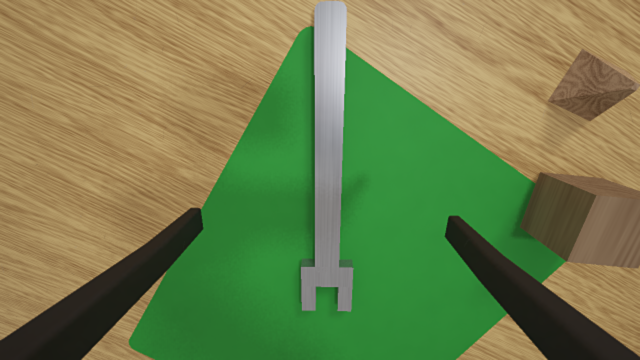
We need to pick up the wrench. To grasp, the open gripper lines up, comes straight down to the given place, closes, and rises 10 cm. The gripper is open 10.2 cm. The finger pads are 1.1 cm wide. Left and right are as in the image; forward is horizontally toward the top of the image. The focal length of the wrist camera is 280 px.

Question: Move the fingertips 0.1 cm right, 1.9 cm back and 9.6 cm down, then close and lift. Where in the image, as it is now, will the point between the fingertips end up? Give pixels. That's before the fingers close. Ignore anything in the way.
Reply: (326, 185)

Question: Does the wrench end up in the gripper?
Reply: Yes

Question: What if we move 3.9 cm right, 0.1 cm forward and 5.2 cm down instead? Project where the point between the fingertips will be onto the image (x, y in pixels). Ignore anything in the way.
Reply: (391, 181)

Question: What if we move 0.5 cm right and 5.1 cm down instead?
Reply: (333, 182)

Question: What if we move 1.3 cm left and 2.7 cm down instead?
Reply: (299, 198)

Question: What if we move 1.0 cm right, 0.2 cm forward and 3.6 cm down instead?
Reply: (342, 188)
